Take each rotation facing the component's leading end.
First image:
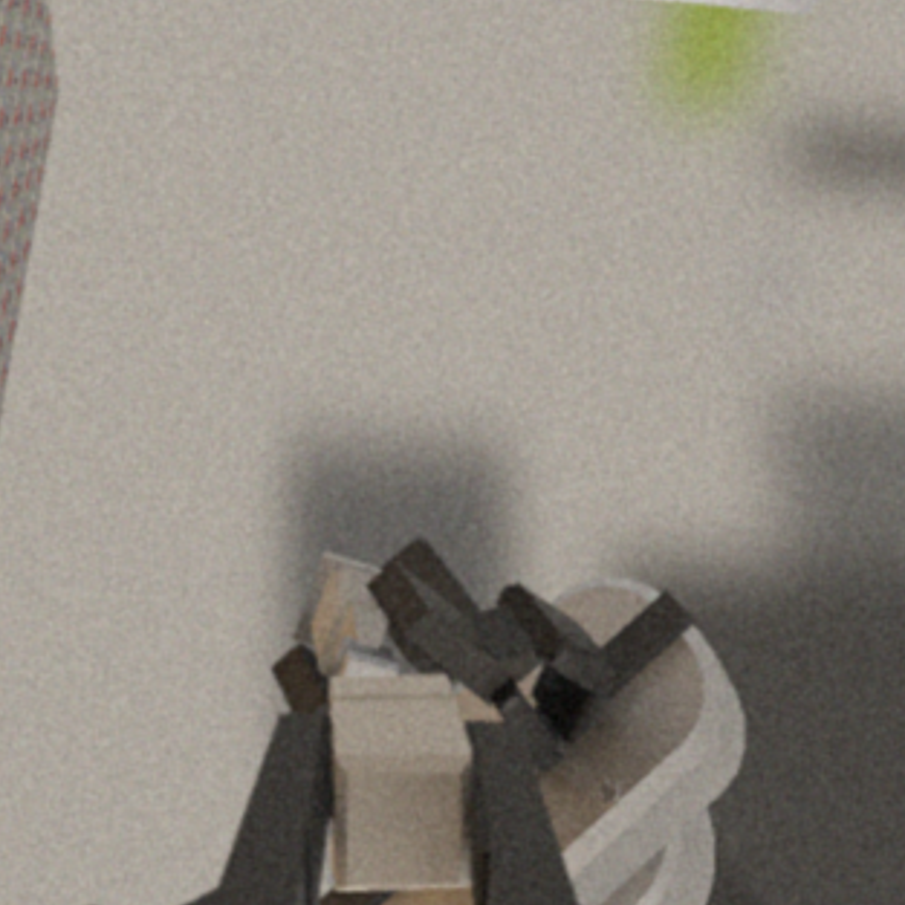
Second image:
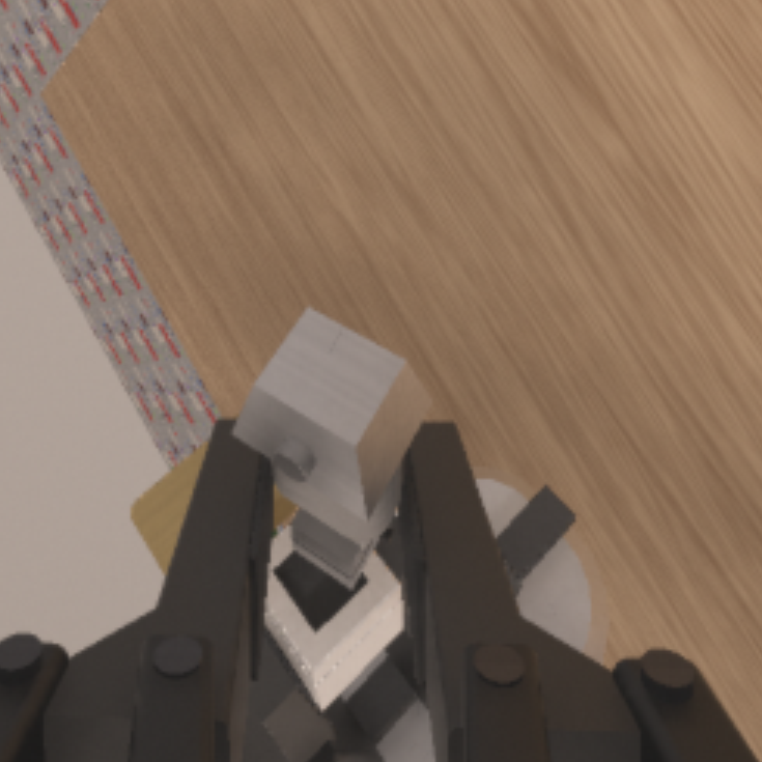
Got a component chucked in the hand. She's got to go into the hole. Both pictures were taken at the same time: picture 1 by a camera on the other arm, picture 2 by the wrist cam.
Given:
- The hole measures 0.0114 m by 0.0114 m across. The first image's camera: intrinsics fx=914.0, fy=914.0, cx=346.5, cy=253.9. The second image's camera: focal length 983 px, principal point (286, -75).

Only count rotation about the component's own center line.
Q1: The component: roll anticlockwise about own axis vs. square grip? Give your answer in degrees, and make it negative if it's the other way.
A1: 32
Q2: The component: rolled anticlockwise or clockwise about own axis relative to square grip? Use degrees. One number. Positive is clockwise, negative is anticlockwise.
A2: -32
